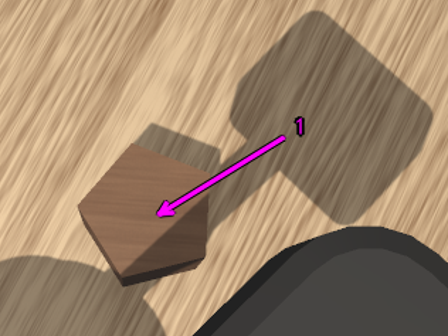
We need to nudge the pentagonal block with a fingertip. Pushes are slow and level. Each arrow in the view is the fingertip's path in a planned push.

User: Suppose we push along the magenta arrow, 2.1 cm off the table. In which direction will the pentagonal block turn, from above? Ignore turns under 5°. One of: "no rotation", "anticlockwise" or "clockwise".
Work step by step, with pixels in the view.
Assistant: The push goes from [283, 137] to [159, 213].
In the view, it goes mostly left.
The center of mass is at [147, 220].
The push's line passes through the center of mass.
Pushing left, through the center of mass, slides it with almost no turn.
Answer: no rotation
